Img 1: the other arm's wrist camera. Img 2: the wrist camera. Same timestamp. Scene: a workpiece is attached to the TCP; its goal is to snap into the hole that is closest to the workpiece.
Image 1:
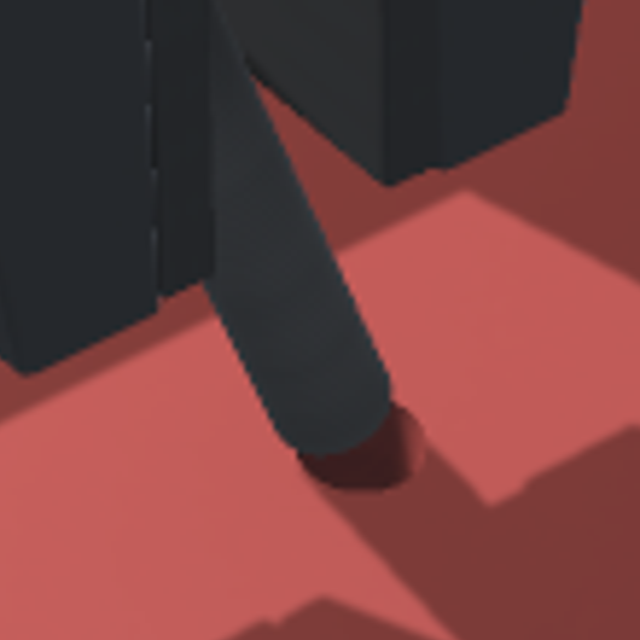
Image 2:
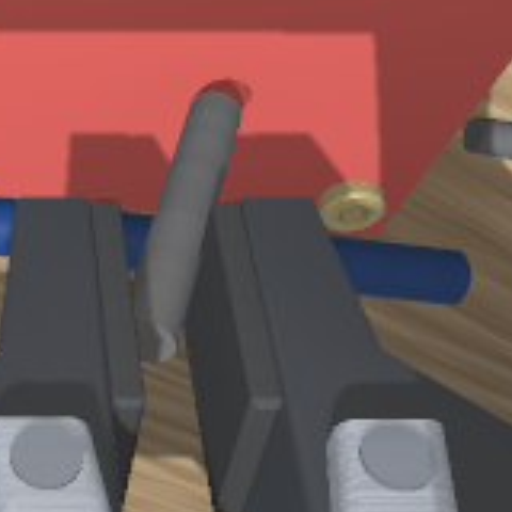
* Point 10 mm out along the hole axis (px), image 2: x=237, y=182
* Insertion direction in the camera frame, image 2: [0.01, -0.81, 0.58]
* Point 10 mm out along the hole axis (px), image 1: x=378, y=256
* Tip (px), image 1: x=331, y=403
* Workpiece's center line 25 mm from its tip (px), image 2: x=154, y=312
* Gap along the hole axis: 2.3 mm
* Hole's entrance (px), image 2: x=223, y=97
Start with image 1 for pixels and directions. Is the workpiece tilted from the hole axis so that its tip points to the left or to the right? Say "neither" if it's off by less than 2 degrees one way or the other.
Right
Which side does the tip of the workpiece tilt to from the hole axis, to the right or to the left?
Right
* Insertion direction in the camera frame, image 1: [-0.01, 0.58, 0.81]
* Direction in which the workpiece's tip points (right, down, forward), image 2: [0.34, -0.69, 0.64]
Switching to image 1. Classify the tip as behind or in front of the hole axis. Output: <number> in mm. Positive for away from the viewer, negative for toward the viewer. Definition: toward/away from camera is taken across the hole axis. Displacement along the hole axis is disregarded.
-0.3
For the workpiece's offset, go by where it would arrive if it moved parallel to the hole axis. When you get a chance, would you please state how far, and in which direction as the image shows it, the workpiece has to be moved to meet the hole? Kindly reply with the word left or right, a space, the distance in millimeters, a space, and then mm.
right 1.2 mm
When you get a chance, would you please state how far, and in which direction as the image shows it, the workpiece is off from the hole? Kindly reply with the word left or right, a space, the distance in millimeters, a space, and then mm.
left 1.2 mm
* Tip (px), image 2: x=215, y=112
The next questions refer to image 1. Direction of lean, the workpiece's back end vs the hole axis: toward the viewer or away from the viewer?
Toward
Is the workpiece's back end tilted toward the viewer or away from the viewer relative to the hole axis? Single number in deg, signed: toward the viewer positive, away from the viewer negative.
7
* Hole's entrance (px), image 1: x=360, y=442
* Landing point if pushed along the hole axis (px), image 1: x=328, y=445
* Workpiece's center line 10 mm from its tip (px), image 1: x=254, y=241
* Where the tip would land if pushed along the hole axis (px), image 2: x=212, y=93
